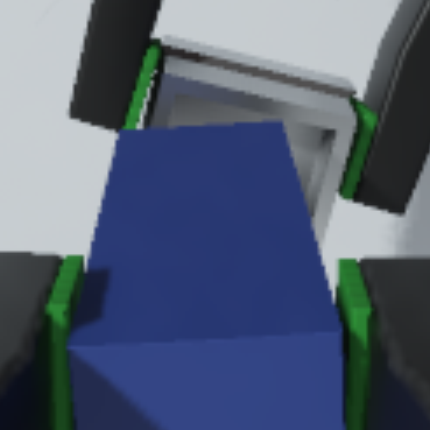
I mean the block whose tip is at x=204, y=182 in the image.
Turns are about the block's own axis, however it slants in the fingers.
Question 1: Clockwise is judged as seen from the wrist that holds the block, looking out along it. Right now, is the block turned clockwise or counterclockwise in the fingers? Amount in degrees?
4 degrees counterclockwise
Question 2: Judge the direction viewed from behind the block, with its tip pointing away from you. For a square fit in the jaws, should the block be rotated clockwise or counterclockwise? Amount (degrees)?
4 degrees clockwise
